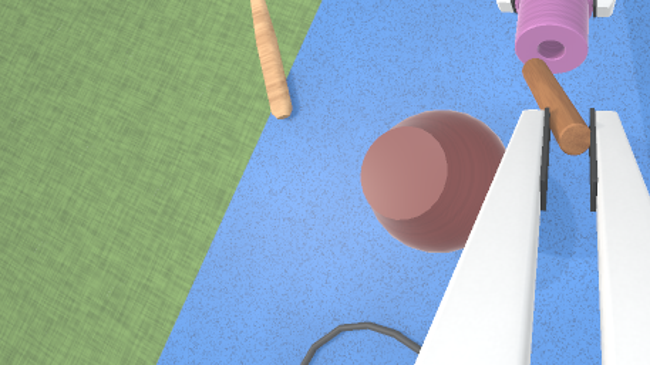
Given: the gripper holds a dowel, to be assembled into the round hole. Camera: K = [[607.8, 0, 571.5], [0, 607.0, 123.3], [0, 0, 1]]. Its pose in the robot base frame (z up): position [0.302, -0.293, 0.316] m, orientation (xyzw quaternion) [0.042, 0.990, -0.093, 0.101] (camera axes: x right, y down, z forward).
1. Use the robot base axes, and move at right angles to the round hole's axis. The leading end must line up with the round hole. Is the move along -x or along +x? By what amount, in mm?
-x, 4.7 mm
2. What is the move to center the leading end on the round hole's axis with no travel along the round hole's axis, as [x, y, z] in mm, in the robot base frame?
[-4.7, 0.3, -0.6]
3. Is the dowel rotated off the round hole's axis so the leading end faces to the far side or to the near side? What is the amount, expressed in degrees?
far side, 33°
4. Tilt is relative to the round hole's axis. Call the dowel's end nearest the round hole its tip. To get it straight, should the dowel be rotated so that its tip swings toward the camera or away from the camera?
Toward the camera
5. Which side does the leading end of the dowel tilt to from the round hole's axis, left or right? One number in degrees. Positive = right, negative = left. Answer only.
-12
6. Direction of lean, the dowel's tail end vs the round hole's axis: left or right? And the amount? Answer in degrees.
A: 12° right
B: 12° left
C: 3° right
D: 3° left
A
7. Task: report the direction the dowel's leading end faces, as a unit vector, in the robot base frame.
[0.35, -0.55, -0.76]
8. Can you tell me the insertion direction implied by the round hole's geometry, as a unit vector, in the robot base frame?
[0.00, -0.90, -0.43]
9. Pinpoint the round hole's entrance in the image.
(551, 50)
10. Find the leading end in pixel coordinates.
(534, 70)
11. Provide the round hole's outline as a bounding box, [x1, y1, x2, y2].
[537, 41, 564, 59]
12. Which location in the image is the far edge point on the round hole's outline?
(550, 59)
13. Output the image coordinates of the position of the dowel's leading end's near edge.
(534, 59)
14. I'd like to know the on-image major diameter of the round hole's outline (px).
27 px
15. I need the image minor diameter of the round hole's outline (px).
18 px
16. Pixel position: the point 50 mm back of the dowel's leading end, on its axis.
(570, 131)
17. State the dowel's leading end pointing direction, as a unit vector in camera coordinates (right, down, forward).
[-0.23, -0.37, 0.90]
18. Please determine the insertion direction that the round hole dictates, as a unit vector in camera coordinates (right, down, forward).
[0.03, -0.81, 0.58]
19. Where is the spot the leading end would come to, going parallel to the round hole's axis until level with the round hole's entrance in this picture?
(536, 50)
